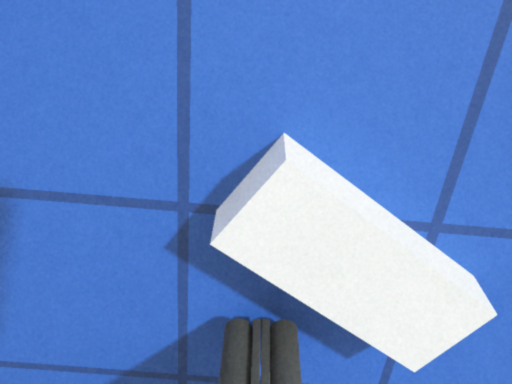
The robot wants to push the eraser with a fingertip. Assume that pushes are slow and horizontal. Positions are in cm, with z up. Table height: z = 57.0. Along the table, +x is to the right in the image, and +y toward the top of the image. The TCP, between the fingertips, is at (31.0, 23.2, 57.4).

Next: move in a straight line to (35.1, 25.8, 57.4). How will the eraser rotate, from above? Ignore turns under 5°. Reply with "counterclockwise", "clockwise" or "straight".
counterclockwise
